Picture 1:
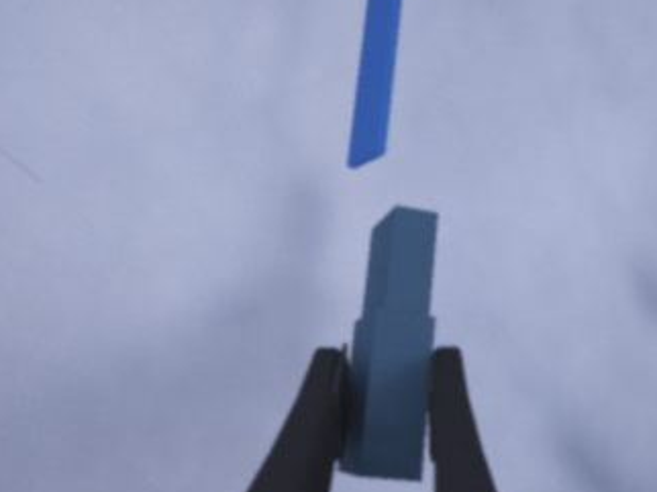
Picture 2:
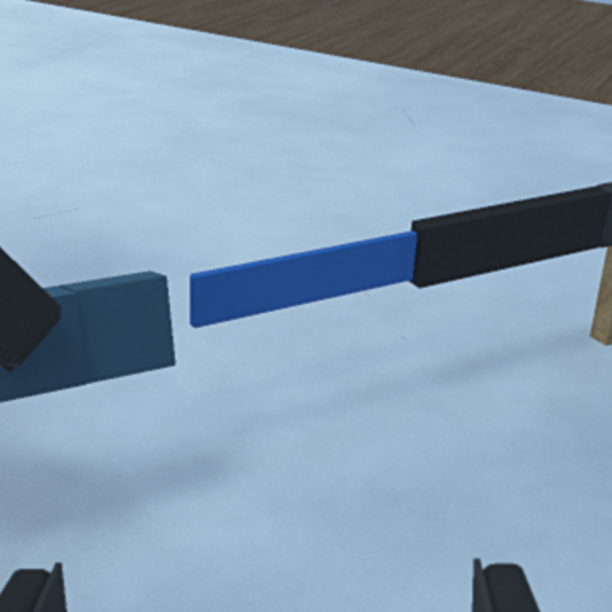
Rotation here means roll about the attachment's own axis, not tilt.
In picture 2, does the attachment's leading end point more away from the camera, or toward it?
away
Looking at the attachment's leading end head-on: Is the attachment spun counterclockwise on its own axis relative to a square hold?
yes
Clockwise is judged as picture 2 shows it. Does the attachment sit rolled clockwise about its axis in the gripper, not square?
yes
